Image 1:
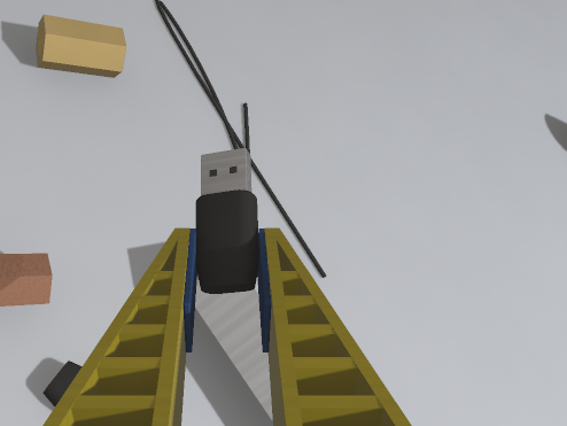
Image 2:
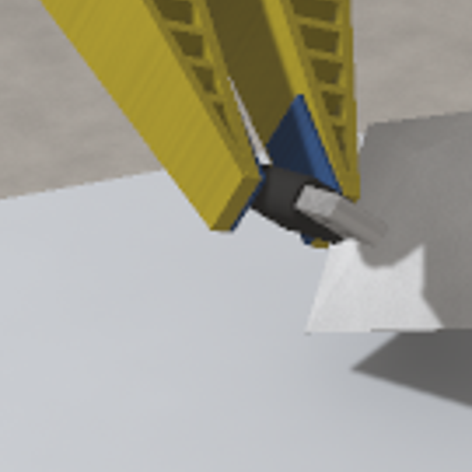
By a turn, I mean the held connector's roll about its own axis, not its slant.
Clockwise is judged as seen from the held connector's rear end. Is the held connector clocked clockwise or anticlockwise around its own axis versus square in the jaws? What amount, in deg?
anticlockwise, 19 deg
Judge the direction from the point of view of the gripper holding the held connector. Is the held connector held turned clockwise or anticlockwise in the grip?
anticlockwise
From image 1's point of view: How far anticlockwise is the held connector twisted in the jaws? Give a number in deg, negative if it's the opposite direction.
+19
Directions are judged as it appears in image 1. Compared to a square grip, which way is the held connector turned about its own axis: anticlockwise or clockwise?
anticlockwise
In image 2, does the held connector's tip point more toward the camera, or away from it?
toward
